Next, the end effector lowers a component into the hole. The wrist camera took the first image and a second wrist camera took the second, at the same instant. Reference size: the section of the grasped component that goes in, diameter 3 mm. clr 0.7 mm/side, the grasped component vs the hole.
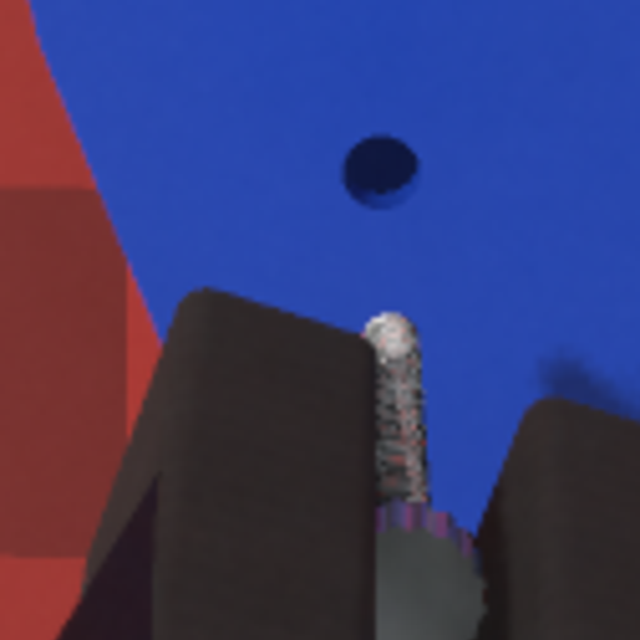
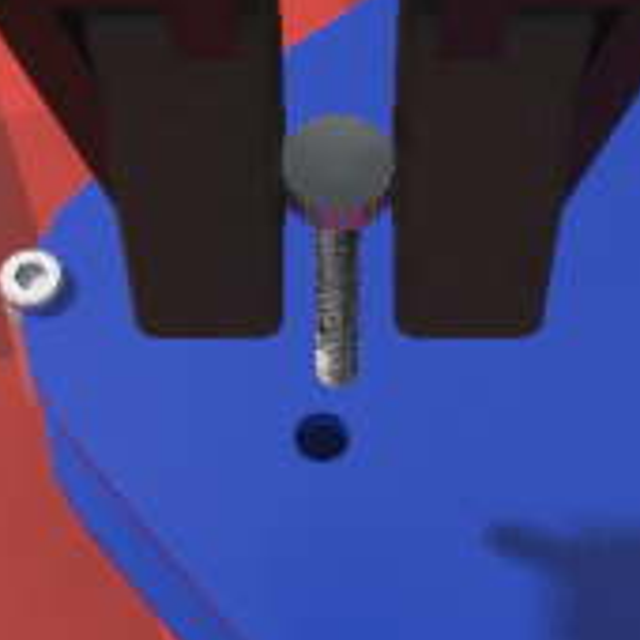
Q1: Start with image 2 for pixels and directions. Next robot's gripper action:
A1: Shift the component 1.1 mm left and 2.6 mm farther from the camera. Then push it straight in.
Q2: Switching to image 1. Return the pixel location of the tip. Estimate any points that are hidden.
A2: (390, 338)
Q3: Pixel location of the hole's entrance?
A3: (381, 172)
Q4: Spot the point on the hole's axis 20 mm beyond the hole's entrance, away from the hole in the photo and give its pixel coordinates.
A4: (387, 327)
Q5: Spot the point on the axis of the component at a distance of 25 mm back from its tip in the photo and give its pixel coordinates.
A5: (401, 587)
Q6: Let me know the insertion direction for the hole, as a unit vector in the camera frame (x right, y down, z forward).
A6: [-0.02, -0.25, 0.97]
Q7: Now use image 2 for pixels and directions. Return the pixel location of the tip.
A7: (337, 370)
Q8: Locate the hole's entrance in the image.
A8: (322, 437)
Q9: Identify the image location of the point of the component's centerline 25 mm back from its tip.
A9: (337, 174)
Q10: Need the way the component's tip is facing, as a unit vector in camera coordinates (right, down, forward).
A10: [0.00, 0.48, 0.88]
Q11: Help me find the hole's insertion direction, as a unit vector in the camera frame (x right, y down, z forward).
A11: [0.00, 0.48, 0.88]
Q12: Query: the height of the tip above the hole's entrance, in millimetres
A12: 15.3 mm
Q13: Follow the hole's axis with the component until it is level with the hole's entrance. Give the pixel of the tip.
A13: (336, 467)
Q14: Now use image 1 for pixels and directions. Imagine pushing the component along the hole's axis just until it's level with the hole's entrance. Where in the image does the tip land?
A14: (385, 220)
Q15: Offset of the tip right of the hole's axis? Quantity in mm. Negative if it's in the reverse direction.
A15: 0.1
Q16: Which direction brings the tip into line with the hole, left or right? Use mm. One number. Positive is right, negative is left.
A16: -0.1
